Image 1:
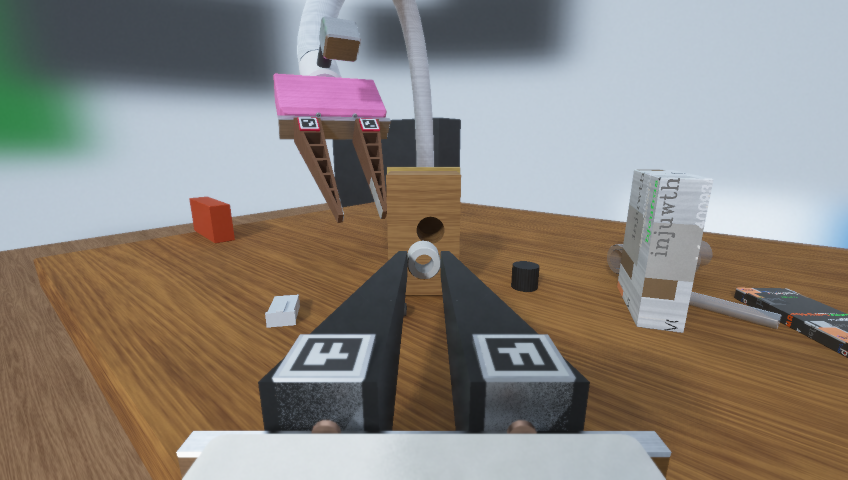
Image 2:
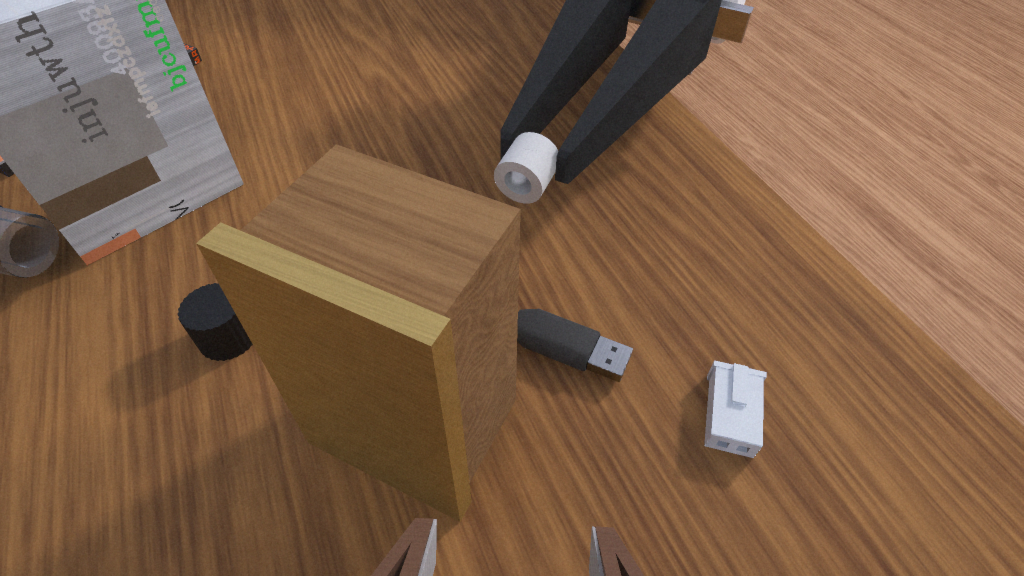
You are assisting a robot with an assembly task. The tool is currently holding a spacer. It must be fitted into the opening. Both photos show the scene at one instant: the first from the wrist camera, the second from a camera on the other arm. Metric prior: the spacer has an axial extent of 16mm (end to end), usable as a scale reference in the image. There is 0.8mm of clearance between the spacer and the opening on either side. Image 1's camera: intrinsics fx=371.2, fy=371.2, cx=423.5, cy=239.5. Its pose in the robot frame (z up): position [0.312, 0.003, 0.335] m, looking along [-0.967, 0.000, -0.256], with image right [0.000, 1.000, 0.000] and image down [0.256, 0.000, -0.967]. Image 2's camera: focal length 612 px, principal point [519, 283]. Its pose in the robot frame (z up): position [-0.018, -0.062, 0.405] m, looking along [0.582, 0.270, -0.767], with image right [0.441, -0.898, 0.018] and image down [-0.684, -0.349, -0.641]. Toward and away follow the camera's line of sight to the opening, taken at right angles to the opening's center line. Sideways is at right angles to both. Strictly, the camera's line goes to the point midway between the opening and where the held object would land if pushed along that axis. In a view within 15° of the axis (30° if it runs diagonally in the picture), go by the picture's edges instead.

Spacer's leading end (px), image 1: [423, 256]
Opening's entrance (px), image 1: [430, 230]
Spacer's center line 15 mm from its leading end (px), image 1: [424, 263]
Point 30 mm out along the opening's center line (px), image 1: [431, 242]
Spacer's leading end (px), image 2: [517, 183]
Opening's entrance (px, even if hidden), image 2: [423, 274]
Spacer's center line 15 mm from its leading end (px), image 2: [536, 154]
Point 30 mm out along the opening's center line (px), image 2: [476, 207]
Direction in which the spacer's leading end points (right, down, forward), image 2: [-0.41, 0.73, -0.55]
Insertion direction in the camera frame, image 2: [-0.44, 0.68, -0.58]
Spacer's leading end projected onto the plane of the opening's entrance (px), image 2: [439, 287]
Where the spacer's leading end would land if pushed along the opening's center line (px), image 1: [423, 234]
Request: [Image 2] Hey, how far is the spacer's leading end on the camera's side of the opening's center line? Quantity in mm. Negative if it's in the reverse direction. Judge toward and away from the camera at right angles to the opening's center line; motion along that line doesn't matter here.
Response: -0.2
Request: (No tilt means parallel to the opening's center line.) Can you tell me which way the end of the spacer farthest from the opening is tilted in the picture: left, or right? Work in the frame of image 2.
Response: Left
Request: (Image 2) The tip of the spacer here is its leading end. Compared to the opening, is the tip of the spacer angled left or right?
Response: Right.
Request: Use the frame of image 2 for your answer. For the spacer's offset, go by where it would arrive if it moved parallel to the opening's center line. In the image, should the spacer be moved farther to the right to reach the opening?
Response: No
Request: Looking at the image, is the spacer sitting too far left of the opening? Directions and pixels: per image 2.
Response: No
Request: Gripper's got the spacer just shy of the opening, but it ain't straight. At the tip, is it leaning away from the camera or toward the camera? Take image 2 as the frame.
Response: Away
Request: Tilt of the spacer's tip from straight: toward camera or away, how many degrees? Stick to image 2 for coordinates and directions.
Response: Away, 2°
